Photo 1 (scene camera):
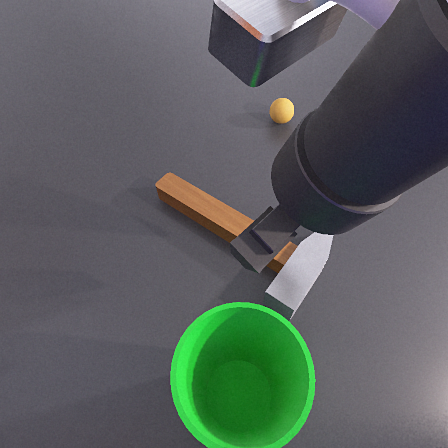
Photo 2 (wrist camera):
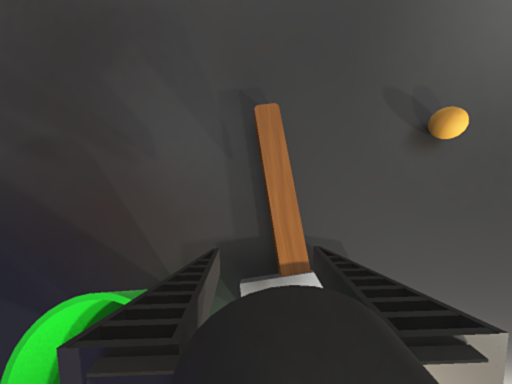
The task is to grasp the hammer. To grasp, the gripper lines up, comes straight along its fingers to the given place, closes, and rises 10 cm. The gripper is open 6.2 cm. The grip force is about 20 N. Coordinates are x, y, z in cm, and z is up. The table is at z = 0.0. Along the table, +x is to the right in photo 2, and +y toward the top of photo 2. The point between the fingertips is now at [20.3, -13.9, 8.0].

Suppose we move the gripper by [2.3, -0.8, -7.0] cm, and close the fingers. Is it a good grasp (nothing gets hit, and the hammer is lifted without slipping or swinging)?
No.

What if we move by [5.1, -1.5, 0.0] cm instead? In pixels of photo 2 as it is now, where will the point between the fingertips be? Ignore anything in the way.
[344, 283]

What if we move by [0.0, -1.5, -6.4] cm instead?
[262, 273]
